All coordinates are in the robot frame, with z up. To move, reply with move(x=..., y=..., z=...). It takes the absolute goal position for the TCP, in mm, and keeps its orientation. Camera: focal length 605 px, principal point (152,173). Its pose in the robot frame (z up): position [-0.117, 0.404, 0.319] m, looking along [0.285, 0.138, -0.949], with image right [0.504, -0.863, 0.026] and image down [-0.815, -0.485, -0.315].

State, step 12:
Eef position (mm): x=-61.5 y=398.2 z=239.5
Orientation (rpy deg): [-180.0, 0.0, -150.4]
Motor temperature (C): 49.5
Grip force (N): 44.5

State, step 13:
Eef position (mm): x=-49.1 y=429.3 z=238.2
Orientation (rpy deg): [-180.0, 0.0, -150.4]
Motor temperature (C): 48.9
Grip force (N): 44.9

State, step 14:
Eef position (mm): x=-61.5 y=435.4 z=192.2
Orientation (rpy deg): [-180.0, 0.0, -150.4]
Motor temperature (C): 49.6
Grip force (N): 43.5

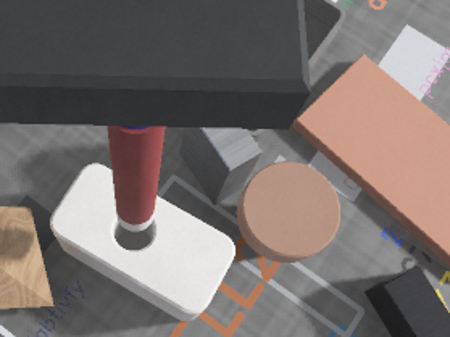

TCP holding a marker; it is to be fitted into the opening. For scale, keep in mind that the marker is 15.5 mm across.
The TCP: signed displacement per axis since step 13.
x=-12.4 y=6.1 z=-46.0
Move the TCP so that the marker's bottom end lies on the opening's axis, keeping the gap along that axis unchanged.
move(x=-60.7, y=436.8, z=192.2)
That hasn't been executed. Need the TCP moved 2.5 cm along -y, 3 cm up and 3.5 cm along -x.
move(x=-96.5, y=410.4, z=222.2)
